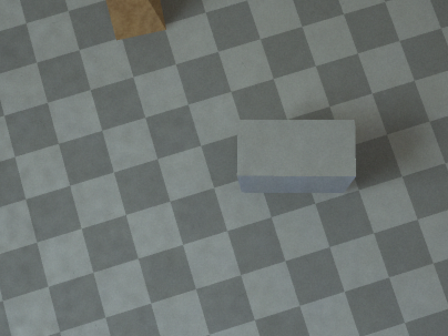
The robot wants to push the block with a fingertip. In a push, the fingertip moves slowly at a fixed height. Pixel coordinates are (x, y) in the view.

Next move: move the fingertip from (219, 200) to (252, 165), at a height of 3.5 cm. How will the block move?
It slides, and turns clockwise by about 15° (seen from above).
